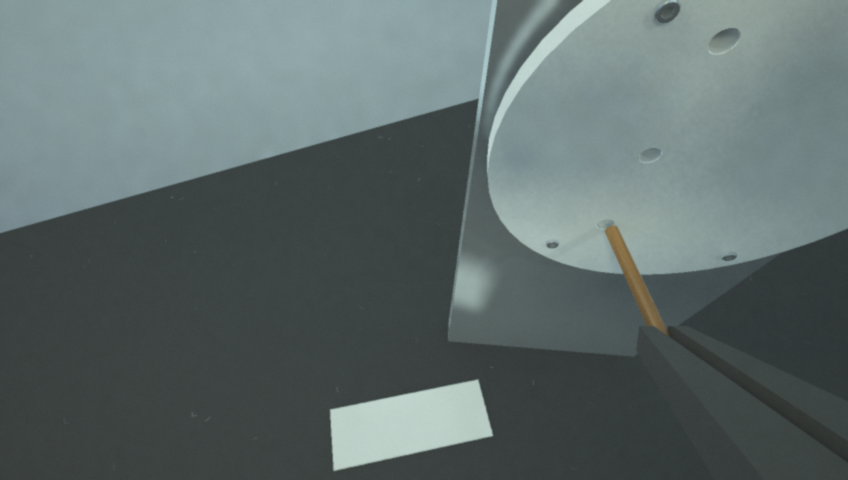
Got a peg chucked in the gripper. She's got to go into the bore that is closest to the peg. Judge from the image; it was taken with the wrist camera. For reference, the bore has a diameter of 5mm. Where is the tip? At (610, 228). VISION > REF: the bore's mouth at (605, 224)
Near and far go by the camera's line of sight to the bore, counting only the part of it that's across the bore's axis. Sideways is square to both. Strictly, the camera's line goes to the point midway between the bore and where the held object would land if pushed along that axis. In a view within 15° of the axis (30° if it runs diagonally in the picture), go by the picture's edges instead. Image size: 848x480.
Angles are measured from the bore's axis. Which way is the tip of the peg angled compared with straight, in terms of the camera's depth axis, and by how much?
Toward the camera, 5.5°

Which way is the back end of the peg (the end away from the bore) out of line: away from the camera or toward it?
Away from the camera

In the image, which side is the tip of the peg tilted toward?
Left

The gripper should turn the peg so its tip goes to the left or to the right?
So the tip goes to the right.

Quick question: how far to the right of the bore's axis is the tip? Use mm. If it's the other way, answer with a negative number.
1
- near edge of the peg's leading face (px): (610, 225)
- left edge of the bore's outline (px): (596, 226)
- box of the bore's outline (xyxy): [596, 219, 613, 229]
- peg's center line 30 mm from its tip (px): (652, 318)
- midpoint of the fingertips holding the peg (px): (657, 335)
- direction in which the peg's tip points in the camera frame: [-0.12, -0.83, 0.55]
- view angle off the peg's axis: 62.1 degrees
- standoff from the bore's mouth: 2 mm
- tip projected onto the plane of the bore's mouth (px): (609, 224)
